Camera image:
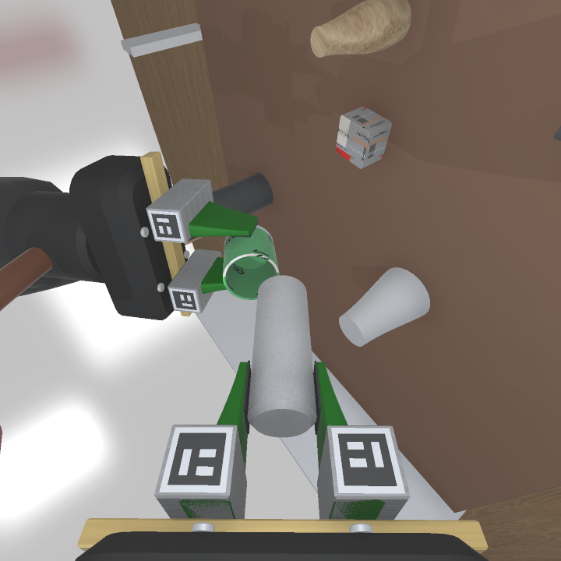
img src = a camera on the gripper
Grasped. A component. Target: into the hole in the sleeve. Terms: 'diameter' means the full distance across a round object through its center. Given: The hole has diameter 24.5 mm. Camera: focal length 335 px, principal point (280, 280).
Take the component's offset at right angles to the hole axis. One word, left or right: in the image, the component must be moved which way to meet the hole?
left
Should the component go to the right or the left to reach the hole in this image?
The left
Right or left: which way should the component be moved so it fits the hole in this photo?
left
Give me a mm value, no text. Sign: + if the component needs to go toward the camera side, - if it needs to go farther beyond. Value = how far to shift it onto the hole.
4.4
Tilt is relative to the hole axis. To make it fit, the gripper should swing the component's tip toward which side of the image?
Left
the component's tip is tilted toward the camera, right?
yes
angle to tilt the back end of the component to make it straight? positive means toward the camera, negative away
+4°
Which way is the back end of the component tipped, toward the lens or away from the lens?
Away from the lens
